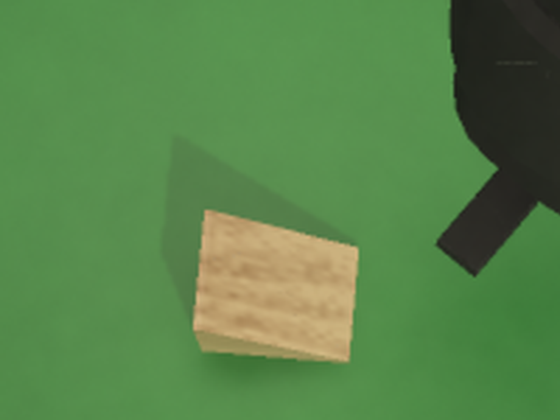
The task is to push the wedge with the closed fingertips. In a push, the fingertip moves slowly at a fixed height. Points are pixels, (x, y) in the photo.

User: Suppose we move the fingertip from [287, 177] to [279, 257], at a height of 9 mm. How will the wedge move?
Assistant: It slides, and turns clockwise by about 10° (seen from above).
